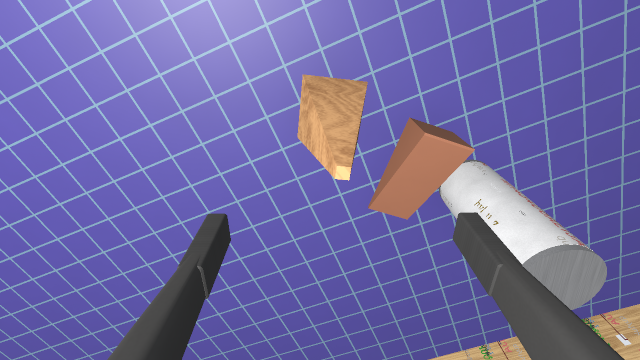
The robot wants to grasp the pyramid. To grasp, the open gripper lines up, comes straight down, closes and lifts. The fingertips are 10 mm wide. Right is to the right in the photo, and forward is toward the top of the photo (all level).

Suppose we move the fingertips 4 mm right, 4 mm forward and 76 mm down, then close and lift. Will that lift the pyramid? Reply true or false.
true

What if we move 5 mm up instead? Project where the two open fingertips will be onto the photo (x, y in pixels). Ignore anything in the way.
[226, 234] and [459, 233]

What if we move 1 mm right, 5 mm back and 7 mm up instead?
[228, 248] and [461, 247]

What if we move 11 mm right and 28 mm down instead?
[269, 191] and [454, 190]

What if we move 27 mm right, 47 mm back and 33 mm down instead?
[307, 264] and [464, 263]

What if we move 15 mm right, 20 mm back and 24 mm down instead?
[279, 233] and [457, 232]

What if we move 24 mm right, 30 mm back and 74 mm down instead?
[303, 199] and [437, 198]

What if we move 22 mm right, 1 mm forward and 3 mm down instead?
[289, 221] and [510, 219]
